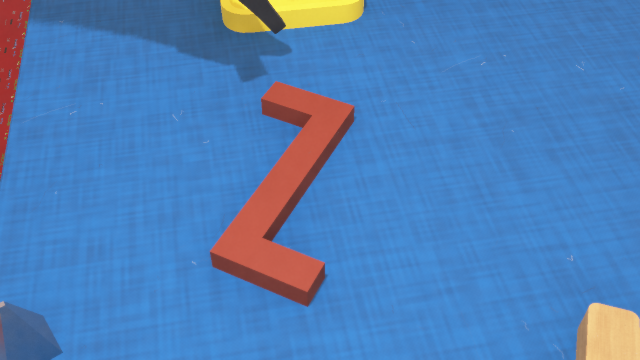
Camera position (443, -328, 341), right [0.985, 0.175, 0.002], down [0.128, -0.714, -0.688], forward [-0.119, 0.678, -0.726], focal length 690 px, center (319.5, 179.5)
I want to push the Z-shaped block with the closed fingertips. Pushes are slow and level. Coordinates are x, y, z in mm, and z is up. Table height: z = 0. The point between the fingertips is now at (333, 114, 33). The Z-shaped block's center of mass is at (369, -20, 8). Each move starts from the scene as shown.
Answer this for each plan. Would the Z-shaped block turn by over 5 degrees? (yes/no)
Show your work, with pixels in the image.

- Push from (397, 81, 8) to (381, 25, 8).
Center of mass: (289, 179)
Path: (353, 88) to (319, 136)
Looking along the push, its line passes 1 mm right of the center of mass.
That leaves almost no lever to turn it.
Answer: no

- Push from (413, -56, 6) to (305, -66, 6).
Center of mass: (289, 179)
Path: (347, 231) to (175, 220)
Looking along the push, its line passes 40 mm left of the center of mass.
Pushing on the left turns it clockwise.
Answer: yes

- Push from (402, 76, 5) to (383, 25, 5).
Center of mass: (289, 179)
Path: (358, 97) to (322, 139)
Looking along the push, its line passes 2 mm right of the center of mass.
That leaves almost no lever to turn it.
Answer: no

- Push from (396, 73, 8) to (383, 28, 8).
Center of mass: (289, 179)
Path: (350, 95) to (322, 133)
The line of the push goes through the center of mass.
That leaves almost no lever to turn it.
Answer: no

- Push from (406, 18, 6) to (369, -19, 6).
Center of mass: (289, 179)
Path: (354, 149) to (291, 180)
The line of the push goes through the center of mass.
The fingertip meets that side 61° from head-on, so it slides along it, and the force ends up right of the center of mass.
That turns it counterclockwise.
Answer: yes

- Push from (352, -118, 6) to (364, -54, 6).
Center of mass: (289, 179)
Path: (226, 300) to (271, 218)
Looking along the push, its line passes 1 mm right of the center of mass.
That leaves almost no lever to turn it.
Answer: no

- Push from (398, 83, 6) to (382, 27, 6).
Center of mass: (289, 179)
Path: (355, 89) to (322, 136)
Looking along the push, its line passes 1 mm left of the center of mass.
That leaves almost no lever to turn it.
Answer: no

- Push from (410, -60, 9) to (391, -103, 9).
Center of mass: (289, 179)
Path: (341, 233) to (298, 285)
Looking along the push, its line passes 53 mm left of the center of mass.
Pushing on the left turns it clockwise.
Answer: yes
